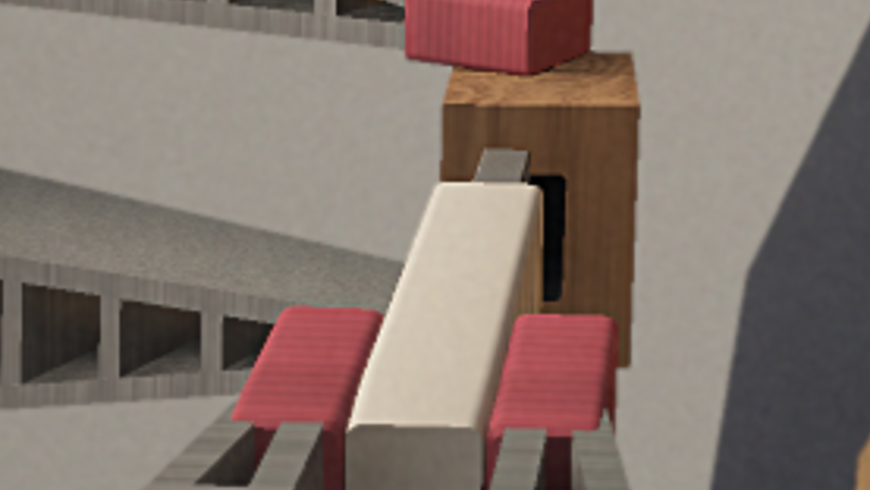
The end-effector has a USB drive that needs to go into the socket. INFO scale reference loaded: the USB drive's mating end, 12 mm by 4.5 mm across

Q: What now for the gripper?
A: Swing the USB drive's tail end 4.7° right and 8.8° closer to the camera, pivoting on its tip. Move the USB drive 3.3 mm right and 3.7 mm farther from the camera. Then slide it straight in.

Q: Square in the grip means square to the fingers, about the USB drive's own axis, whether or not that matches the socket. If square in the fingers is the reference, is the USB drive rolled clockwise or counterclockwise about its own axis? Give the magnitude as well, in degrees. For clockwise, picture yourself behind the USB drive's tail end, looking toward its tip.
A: 0.0°

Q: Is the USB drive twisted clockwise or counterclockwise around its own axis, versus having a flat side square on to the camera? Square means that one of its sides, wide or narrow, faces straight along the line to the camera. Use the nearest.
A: counterclockwise

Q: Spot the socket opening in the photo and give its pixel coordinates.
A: x=537, y=238

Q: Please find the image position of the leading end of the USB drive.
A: x=505, y=206

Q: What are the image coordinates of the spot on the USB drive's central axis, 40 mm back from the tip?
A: x=434, y=453

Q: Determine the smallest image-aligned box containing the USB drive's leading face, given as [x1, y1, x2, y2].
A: [481, 147, 530, 263]

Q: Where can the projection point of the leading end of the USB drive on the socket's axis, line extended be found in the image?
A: x=537, y=245

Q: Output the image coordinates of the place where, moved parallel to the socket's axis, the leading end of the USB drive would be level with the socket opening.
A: x=506, y=199
